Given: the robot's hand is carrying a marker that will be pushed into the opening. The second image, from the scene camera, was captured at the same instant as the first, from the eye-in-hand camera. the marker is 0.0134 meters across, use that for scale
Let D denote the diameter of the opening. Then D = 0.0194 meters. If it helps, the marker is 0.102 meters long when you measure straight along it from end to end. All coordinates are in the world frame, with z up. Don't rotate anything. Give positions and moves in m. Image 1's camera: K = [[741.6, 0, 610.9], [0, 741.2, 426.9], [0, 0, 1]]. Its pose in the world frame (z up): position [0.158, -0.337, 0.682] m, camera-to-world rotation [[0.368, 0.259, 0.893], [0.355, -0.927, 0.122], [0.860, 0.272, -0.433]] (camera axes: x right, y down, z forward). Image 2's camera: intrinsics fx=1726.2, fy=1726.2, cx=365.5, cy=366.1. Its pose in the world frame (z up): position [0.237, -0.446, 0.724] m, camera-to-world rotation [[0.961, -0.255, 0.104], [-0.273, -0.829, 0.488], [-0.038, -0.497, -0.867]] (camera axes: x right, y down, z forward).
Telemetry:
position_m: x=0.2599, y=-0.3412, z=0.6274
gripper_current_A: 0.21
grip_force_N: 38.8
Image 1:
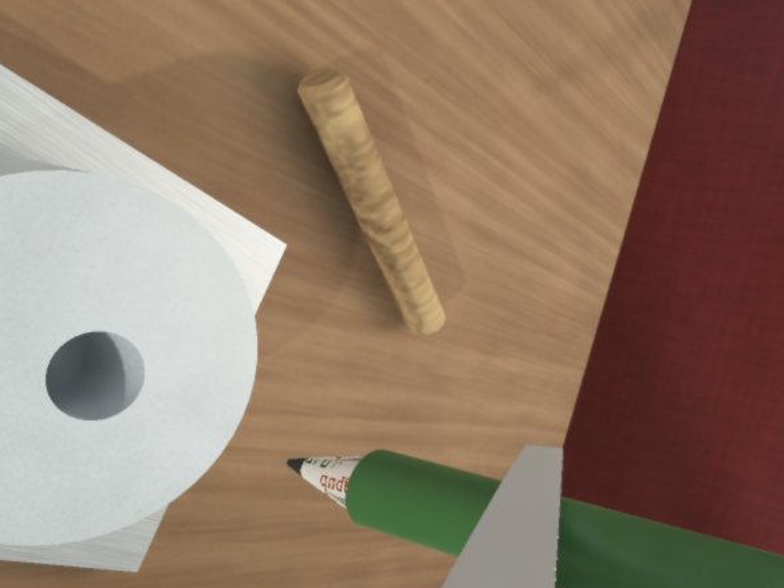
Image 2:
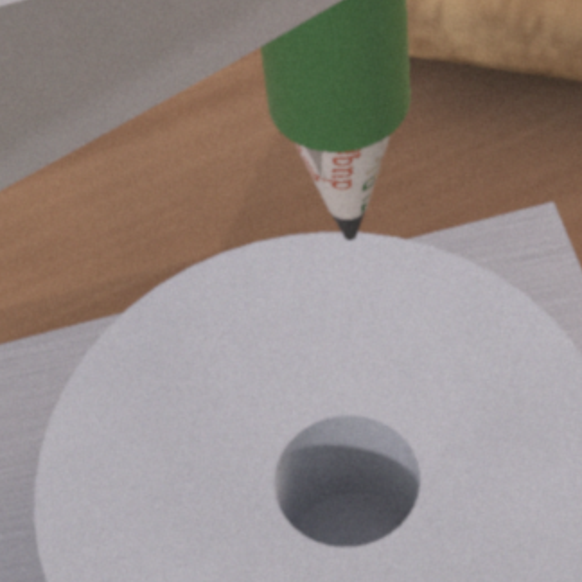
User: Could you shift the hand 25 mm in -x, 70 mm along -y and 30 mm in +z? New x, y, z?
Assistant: x=0.2349, y=-0.4112, z=0.6574
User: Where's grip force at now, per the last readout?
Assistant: 38.8 N
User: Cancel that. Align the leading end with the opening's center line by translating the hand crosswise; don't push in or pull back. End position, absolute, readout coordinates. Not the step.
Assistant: x=0.2570, y=-0.3404, z=0.6274
